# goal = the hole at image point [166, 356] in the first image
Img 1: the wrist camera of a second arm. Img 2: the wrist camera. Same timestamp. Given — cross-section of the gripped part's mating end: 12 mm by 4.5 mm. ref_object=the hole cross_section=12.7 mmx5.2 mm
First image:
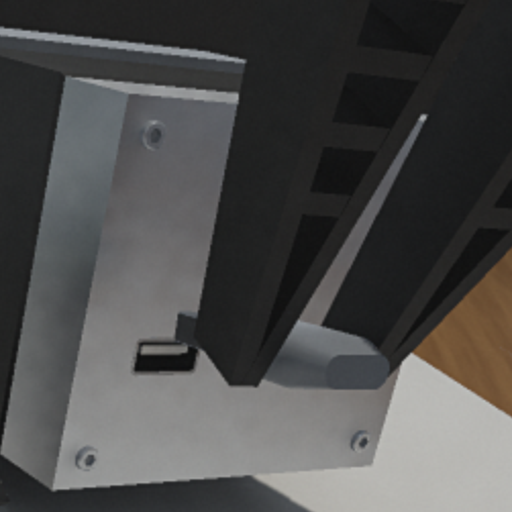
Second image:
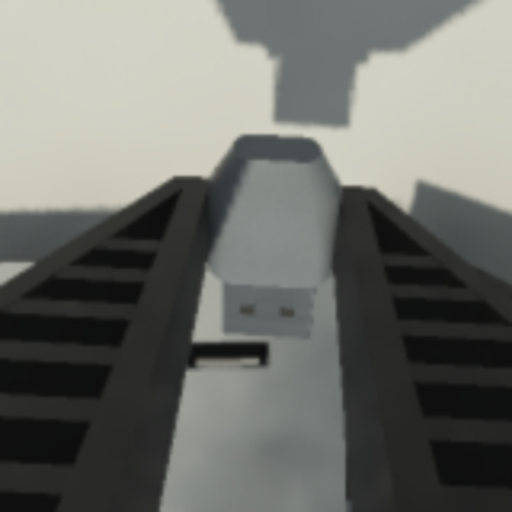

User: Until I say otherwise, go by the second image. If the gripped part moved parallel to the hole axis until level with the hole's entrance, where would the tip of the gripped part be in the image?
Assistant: (273, 403)

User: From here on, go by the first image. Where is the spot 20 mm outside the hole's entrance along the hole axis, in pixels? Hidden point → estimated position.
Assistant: (246, 396)

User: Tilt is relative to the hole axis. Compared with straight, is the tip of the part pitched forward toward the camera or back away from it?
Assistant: The tip is pitched back away from the camera.

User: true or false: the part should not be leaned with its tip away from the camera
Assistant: true

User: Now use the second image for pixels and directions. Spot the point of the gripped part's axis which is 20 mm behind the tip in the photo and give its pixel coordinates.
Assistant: (272, 225)

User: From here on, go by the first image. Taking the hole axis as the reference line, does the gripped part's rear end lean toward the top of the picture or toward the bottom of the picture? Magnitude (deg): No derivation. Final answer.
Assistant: 4° up

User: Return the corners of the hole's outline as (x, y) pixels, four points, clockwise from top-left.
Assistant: (139, 341), (199, 340), (193, 370), (132, 372)

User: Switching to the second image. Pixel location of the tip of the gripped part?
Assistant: (266, 324)

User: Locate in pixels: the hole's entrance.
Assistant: (227, 354)

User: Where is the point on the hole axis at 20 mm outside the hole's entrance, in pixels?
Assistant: (216, 258)

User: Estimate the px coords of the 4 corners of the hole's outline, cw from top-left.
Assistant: (188, 343), (268, 342), (267, 366), (185, 367)

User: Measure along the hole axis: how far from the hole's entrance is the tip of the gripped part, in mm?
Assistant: 16 mm

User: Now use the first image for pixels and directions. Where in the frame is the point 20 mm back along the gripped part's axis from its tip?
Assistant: (293, 352)

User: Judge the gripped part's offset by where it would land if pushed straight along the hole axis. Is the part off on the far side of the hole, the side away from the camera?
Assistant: No

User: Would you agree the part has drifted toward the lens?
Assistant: Yes

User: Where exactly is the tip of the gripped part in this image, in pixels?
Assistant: (208, 327)

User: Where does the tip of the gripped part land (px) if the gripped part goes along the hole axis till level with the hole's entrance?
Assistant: (143, 296)
